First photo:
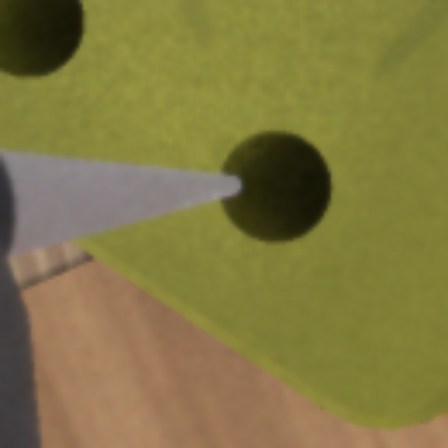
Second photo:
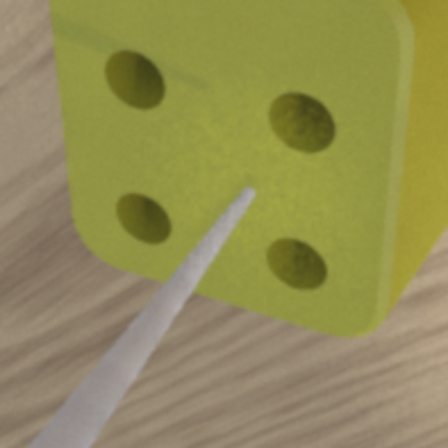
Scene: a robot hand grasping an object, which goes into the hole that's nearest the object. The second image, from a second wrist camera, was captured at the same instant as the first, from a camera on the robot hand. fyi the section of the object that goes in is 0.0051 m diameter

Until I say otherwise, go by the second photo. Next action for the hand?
It's lined up and straight, so push it straight in.

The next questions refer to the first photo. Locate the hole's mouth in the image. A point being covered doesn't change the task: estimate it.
(275, 186)

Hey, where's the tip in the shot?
(231, 185)

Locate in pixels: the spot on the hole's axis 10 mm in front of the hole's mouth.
(226, 185)

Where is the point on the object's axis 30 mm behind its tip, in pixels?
(50, 200)

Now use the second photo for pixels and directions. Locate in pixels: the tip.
(249, 192)

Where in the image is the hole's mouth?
(301, 123)

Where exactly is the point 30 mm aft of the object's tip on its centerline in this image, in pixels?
(68, 436)

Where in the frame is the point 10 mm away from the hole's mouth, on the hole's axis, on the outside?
(245, 198)

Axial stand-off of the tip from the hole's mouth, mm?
9.3 mm

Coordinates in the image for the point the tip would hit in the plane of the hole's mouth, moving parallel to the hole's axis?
(301, 122)

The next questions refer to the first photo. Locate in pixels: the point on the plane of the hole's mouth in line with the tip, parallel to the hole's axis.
(276, 186)

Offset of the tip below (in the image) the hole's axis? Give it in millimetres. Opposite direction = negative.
0.0

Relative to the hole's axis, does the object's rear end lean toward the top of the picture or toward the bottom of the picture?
down

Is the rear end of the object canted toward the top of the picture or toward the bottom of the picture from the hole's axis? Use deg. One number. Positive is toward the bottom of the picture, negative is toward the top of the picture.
2
